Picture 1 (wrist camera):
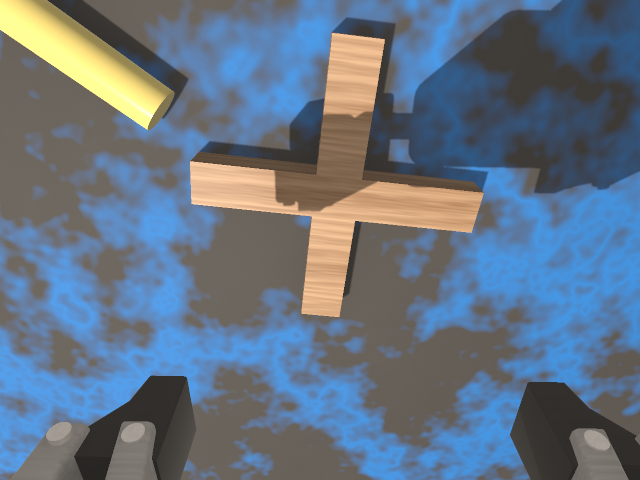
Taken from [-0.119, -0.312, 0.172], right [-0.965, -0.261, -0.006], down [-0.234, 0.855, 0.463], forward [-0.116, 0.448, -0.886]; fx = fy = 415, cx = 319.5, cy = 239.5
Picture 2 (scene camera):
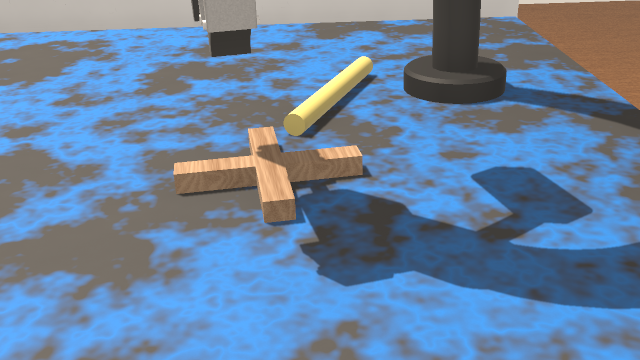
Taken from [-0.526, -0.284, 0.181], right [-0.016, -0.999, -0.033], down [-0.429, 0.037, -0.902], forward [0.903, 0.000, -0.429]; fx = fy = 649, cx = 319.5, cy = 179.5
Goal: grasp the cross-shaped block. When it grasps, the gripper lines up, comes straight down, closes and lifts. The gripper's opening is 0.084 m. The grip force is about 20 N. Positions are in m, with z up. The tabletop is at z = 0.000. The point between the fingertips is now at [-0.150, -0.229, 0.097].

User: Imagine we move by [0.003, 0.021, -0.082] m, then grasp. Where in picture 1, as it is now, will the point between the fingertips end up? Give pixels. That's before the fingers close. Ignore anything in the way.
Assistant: [323, 290]

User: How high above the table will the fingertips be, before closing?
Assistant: 0.016 m

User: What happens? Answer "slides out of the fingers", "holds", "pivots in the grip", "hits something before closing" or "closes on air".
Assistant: closes on air

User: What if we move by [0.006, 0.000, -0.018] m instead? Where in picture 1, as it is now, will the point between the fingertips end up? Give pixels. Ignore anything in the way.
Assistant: [332, 354]

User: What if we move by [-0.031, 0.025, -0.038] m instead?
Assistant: [407, 385]

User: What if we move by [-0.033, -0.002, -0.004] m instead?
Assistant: [470, 413]

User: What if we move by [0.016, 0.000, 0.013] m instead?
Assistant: [289, 441]

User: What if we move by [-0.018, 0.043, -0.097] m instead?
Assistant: [351, 316]

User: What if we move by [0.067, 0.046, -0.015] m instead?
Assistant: [107, 428]
